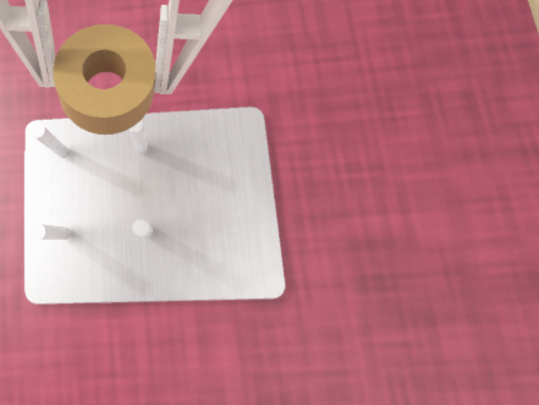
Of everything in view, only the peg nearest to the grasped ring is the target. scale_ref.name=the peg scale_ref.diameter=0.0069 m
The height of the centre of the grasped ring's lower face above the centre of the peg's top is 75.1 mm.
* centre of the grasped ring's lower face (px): (106, 90)
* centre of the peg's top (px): (135, 124)
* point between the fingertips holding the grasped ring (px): (105, 83)
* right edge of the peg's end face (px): (142, 124)
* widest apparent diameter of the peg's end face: 15 px
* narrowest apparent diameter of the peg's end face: 15 px
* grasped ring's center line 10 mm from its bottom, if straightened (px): (102, 81)
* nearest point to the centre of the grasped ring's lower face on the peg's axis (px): (121, 75)
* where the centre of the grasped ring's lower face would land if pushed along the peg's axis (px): (124, 134)
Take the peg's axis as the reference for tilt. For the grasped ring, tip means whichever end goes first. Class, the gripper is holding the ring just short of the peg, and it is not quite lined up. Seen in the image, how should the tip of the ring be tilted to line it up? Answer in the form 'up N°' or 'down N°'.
up 8°
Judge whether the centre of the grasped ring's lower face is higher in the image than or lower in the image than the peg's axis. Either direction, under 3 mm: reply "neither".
lower
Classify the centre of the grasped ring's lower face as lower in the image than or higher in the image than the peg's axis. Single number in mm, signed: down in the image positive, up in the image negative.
4.6
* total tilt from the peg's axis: 9 degrees
